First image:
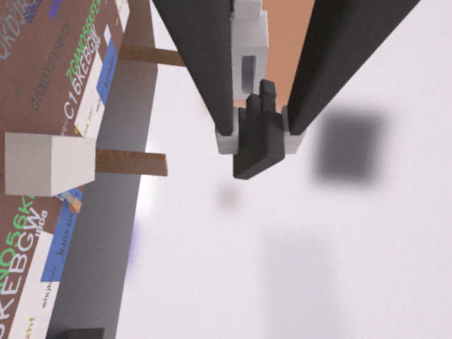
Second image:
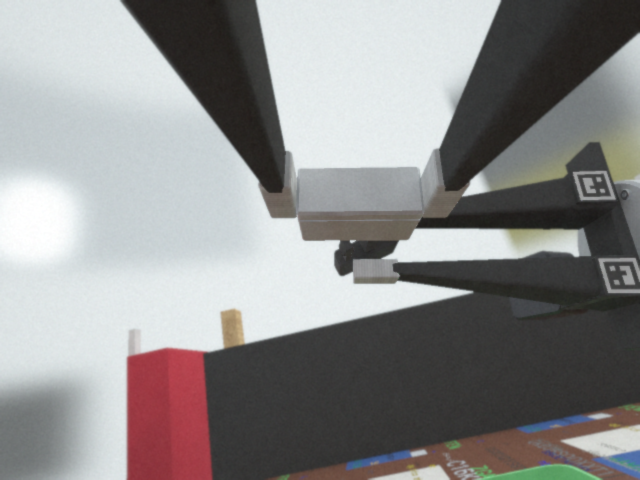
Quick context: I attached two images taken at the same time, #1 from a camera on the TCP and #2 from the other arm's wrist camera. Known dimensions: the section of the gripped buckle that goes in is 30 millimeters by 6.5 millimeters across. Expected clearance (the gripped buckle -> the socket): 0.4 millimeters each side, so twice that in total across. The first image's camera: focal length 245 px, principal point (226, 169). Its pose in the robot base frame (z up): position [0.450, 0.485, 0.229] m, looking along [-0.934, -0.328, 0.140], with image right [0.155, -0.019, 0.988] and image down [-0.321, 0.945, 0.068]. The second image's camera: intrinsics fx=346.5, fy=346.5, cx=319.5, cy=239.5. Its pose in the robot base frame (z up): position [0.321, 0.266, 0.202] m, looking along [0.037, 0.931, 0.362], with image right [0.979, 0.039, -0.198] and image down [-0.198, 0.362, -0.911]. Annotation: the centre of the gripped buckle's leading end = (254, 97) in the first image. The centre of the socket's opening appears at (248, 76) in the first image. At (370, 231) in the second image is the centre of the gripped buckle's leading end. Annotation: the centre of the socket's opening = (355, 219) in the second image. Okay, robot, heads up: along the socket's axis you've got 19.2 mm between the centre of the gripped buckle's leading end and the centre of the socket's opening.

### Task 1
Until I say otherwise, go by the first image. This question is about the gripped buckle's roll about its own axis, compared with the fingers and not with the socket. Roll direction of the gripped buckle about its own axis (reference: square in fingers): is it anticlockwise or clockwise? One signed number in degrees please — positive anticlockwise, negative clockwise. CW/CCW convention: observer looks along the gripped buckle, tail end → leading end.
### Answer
-25

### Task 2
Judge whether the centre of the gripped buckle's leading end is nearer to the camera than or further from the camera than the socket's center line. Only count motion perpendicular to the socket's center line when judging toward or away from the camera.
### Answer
Nearer

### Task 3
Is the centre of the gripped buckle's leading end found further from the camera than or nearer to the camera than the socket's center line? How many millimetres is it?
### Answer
Nearer, 8.0 mm

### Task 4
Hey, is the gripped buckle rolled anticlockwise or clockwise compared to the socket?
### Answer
Clockwise

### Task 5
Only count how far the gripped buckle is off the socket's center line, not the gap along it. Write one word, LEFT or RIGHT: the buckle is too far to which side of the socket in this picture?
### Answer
RIGHT

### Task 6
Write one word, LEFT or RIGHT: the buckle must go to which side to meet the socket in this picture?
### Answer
LEFT

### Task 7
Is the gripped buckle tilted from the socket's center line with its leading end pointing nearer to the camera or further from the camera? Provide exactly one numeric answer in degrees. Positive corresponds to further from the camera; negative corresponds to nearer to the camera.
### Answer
0
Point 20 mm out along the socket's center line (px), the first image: (248, 108)
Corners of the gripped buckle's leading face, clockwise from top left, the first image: (262, 78), (274, 82), (247, 112), (236, 109)
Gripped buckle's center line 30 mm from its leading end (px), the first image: (255, 152)
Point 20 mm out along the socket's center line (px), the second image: (352, 237)
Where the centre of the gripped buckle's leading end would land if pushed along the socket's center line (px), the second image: (375, 213)
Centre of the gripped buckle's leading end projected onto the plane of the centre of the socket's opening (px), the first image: (253, 66)
